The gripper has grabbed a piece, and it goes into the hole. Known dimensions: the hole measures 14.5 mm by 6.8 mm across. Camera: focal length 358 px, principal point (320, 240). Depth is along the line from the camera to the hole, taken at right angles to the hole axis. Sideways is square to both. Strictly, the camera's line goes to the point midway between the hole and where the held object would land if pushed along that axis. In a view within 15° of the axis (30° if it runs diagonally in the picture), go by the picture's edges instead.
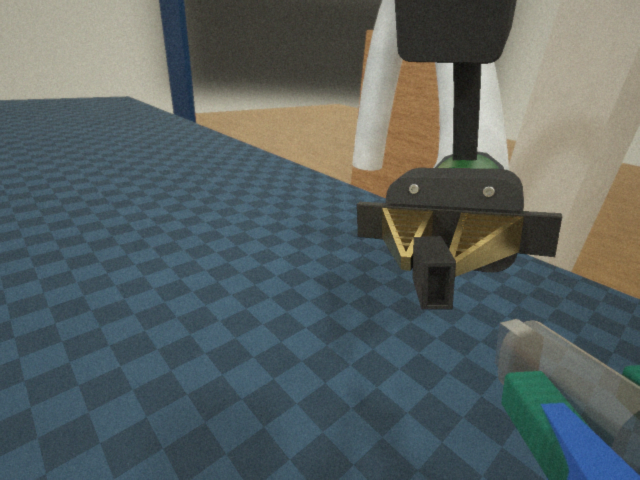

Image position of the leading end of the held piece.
(504, 341)
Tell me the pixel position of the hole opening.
(438, 286)
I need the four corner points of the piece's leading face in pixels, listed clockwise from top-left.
(499, 323), (515, 319), (510, 358), (494, 362)
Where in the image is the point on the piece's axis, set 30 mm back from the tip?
(626, 436)
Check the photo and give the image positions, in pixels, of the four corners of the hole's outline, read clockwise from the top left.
(428, 267), (450, 266), (447, 305), (427, 305)
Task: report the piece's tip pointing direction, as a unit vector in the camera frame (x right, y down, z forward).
[-0.26, -0.32, 0.91]
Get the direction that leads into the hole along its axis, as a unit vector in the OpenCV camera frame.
[0.11, -0.36, 0.93]
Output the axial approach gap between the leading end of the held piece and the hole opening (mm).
29.1 mm
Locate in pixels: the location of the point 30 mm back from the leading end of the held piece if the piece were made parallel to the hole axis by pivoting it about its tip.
(567, 445)
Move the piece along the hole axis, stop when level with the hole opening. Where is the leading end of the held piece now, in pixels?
(472, 286)
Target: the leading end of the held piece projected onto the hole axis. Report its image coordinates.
(460, 340)
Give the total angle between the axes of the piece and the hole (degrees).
21°
